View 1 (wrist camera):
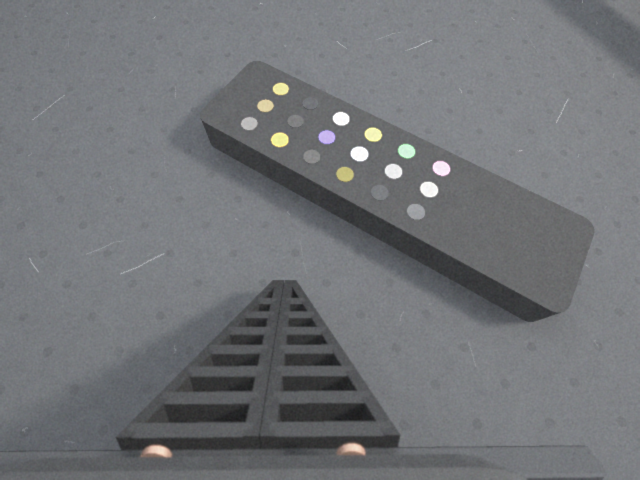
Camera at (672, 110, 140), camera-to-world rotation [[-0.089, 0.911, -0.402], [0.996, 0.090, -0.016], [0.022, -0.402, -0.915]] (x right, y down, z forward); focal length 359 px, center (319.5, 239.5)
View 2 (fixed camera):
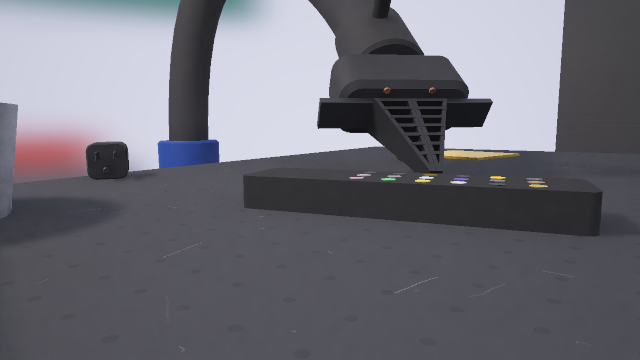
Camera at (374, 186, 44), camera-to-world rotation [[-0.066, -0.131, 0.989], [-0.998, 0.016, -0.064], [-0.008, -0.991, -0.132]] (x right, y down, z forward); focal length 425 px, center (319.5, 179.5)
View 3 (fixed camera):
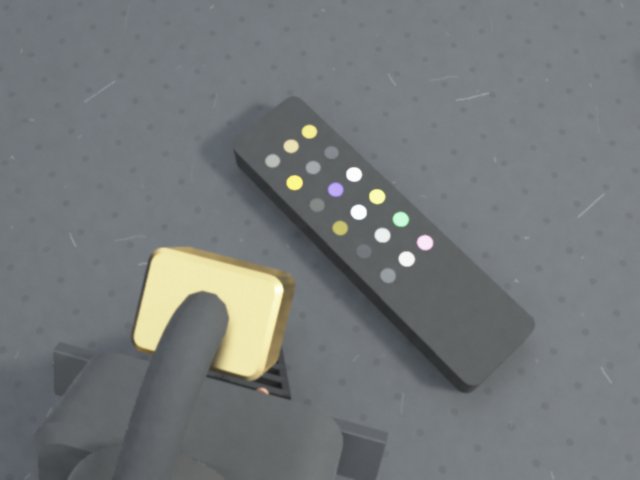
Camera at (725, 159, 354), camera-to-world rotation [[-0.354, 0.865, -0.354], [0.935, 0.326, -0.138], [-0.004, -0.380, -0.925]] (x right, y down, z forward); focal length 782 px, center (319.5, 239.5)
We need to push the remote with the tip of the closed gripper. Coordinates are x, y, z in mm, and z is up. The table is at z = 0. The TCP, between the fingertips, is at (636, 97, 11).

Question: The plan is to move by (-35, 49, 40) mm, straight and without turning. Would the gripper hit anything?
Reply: No.
